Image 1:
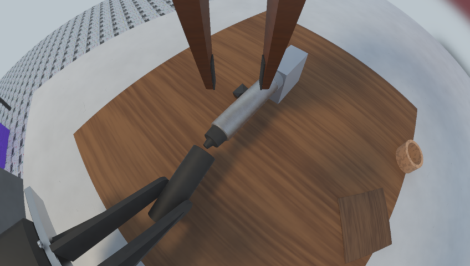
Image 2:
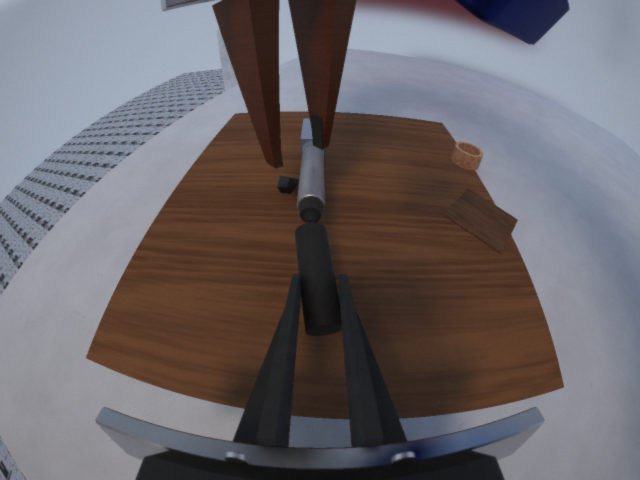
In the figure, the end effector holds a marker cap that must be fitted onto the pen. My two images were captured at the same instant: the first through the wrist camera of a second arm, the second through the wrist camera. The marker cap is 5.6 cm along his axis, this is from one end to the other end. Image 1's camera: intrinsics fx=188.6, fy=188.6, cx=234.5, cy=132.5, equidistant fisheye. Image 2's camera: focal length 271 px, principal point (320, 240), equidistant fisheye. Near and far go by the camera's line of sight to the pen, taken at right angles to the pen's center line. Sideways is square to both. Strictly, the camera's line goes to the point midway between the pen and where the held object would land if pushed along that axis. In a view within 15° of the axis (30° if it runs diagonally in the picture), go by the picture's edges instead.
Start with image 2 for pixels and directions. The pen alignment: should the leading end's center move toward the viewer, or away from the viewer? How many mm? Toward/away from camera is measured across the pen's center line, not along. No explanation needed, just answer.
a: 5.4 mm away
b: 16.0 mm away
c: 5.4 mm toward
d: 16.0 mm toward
c
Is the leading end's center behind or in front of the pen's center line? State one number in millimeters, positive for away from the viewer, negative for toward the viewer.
5.4
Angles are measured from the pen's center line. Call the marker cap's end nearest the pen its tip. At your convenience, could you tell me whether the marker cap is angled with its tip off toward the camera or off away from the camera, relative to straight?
Toward
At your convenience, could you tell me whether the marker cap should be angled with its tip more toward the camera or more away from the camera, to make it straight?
Away
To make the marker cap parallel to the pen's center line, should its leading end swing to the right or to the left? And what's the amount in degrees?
8 degrees right
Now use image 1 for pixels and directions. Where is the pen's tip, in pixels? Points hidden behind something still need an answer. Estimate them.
(205, 146)
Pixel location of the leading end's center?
(204, 152)
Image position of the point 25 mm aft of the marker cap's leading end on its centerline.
(183, 183)
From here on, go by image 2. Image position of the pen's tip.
(310, 222)
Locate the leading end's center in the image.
(310, 231)
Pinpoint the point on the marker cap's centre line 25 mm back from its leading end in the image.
(316, 271)
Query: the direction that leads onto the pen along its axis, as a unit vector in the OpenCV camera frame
[0.00, -0.74, 0.68]
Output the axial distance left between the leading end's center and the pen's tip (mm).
1.9
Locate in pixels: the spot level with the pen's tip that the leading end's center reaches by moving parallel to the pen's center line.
(310, 229)
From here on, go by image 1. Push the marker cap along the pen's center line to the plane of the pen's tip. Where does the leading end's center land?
(206, 150)
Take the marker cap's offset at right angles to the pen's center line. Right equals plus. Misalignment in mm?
2.1 mm
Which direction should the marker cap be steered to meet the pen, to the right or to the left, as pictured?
It should be steered to the left.
